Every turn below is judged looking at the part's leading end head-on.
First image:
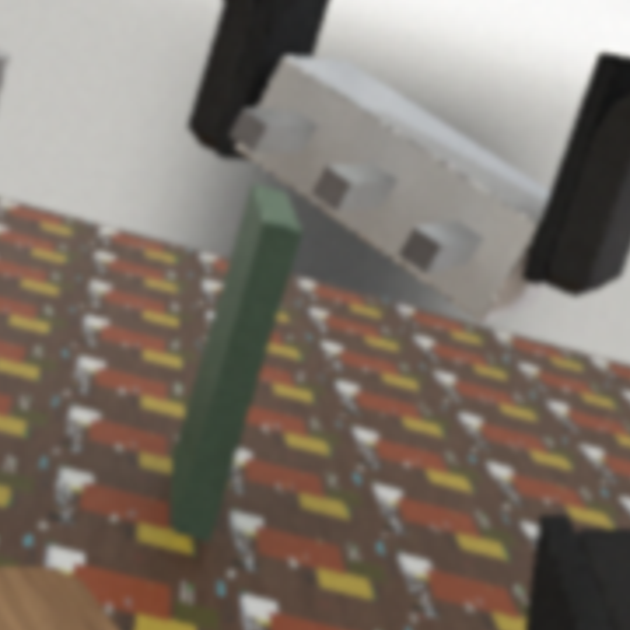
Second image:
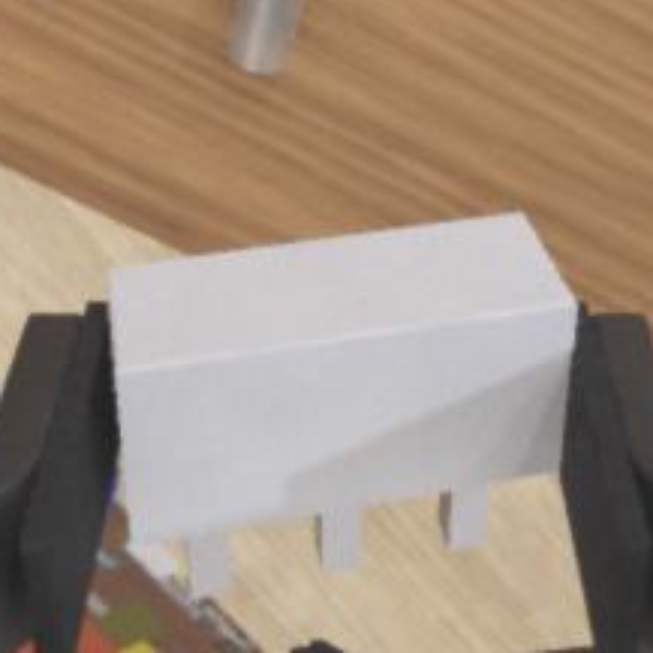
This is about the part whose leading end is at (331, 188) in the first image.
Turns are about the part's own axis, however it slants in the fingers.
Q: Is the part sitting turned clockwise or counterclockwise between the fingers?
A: Clockwise
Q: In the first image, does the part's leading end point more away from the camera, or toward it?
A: Toward
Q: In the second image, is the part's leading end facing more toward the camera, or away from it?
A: Away
